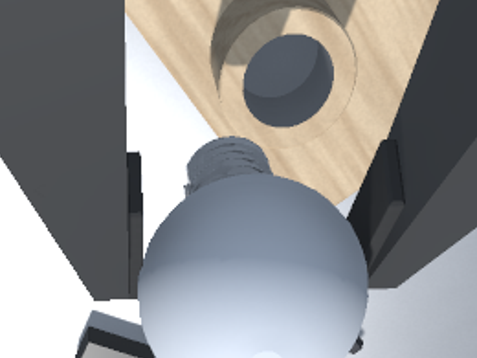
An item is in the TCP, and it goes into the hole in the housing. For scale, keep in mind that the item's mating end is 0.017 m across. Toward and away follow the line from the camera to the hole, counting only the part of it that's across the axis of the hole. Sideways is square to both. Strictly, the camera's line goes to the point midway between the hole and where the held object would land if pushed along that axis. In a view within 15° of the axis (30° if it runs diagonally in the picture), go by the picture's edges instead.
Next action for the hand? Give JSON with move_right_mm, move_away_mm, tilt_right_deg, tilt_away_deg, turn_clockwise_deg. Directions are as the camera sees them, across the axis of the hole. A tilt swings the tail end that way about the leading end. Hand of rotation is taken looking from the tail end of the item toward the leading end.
{"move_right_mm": 16.9, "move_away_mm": -2.0, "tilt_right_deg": 1, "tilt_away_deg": -2, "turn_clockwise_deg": 0}

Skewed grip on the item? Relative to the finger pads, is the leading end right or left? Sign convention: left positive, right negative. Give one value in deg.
-0.6
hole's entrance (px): (288, 82)
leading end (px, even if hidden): (226, 176)
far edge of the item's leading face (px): (239, 210)
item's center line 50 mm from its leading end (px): (259, 339)
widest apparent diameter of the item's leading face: 83 px
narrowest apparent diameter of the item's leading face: 73 px
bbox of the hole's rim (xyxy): [242, 33, 333, 127]
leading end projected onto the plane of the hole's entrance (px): (213, 126)
